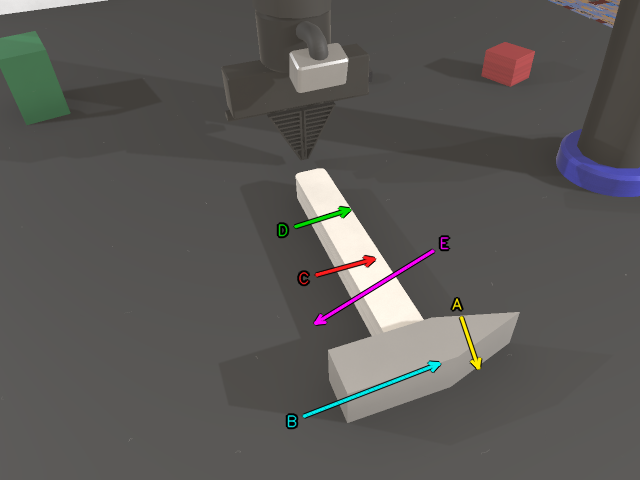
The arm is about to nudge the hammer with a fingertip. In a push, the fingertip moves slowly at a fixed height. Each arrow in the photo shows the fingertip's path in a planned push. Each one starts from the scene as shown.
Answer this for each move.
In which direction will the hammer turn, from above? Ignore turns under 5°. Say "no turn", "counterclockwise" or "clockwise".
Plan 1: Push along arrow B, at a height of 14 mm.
counterclockwise
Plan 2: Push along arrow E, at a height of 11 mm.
counterclockwise
